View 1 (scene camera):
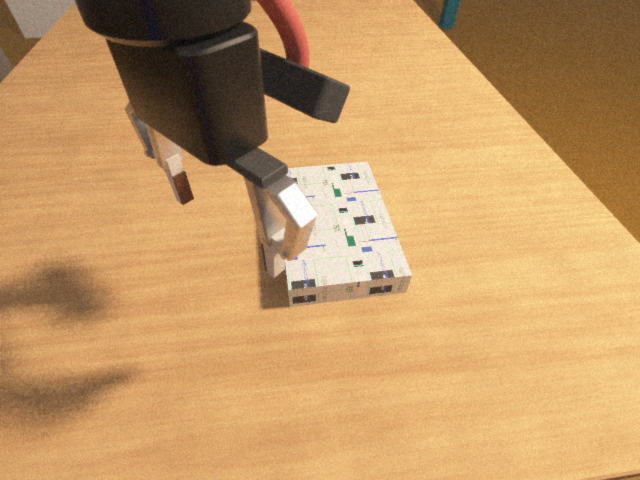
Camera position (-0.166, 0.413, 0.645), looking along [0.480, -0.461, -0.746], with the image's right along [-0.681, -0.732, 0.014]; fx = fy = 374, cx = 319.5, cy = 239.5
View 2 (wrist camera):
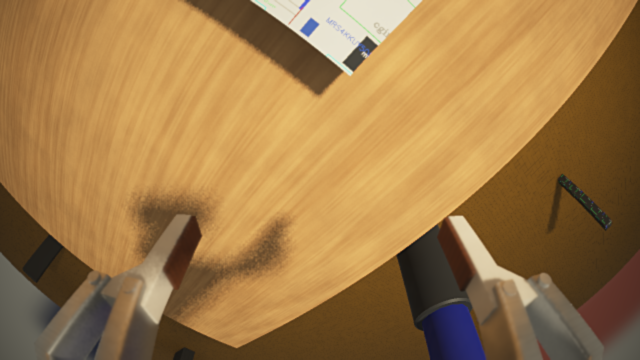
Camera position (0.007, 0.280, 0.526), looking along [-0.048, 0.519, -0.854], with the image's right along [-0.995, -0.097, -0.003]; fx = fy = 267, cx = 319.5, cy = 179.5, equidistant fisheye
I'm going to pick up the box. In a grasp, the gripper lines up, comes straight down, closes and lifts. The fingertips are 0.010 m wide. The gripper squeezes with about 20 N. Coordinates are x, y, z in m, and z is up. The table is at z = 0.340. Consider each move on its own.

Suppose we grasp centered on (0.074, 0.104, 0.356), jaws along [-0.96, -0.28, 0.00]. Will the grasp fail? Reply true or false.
true

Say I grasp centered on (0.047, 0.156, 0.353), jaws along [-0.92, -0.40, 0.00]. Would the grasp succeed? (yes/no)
no

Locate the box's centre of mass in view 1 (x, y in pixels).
(333, 224)
